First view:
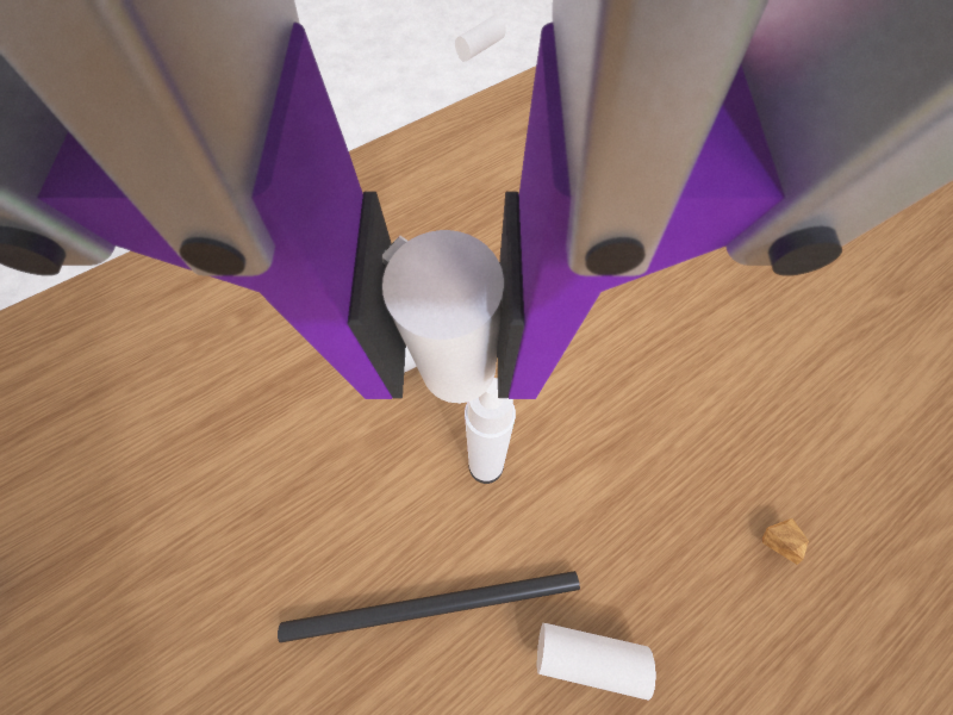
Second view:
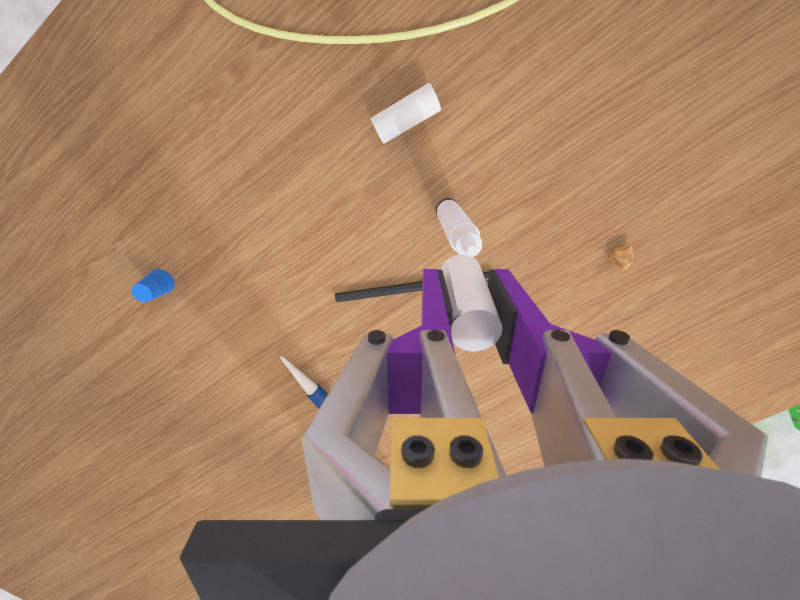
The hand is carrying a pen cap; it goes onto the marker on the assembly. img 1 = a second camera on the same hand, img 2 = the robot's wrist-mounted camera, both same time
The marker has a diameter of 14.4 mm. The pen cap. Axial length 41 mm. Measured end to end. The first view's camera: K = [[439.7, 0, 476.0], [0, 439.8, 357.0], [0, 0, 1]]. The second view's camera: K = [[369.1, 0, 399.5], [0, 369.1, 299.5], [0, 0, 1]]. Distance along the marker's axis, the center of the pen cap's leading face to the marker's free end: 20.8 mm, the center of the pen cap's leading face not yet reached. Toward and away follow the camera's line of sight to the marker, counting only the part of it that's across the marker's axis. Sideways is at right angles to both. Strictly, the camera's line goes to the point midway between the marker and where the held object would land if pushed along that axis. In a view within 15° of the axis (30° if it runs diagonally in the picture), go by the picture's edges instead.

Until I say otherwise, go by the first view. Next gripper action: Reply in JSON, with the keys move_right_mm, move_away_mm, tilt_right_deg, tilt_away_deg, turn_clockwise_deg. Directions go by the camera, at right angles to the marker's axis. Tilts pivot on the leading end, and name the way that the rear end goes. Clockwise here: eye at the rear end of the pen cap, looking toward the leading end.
{"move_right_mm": 8.3, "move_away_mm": 3.5, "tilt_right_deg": 1, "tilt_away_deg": 8, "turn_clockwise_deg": 0}
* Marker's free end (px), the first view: (491, 386)
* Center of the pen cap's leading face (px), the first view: (458, 366)
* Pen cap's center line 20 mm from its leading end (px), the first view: (452, 336)
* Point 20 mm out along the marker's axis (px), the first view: (494, 354)
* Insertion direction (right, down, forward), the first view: [0.00, 0.44, 0.90]
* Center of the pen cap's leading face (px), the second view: (460, 272)
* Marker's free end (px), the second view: (472, 250)
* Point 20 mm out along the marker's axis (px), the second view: (480, 264)
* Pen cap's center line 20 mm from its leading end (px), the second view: (467, 297)
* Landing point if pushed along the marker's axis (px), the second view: (454, 257)
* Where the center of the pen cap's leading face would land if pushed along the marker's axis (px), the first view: (461, 398)
